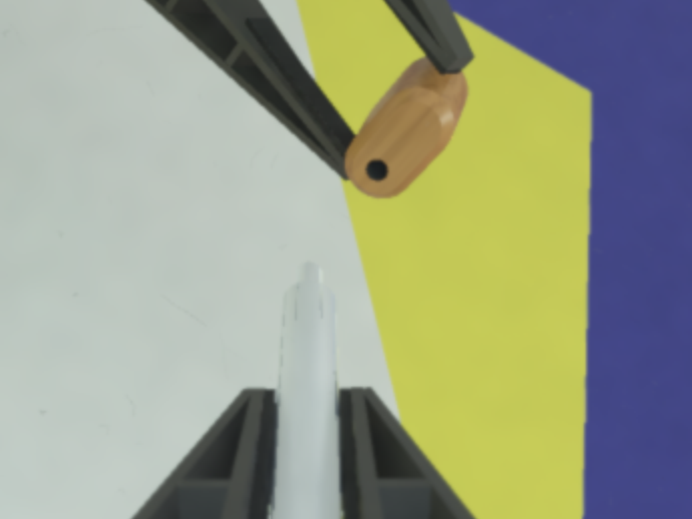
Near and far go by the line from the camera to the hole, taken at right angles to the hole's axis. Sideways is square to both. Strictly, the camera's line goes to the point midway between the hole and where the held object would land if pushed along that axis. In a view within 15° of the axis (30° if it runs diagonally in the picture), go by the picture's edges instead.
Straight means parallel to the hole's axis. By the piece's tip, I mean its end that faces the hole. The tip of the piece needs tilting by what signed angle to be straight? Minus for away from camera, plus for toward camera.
+7.8°
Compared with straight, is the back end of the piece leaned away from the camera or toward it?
Toward the camera
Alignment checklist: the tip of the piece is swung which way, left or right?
left
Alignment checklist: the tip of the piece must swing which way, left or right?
right
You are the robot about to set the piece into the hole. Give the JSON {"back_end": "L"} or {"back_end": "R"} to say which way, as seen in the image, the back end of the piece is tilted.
{"back_end": "R"}
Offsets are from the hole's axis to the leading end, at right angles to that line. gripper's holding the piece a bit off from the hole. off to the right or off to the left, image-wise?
to the left
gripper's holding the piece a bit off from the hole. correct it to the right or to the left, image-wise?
to the right
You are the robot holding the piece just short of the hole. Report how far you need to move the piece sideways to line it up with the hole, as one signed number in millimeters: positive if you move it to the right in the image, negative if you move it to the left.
+1.9 mm
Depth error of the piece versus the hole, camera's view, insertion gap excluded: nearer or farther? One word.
farther
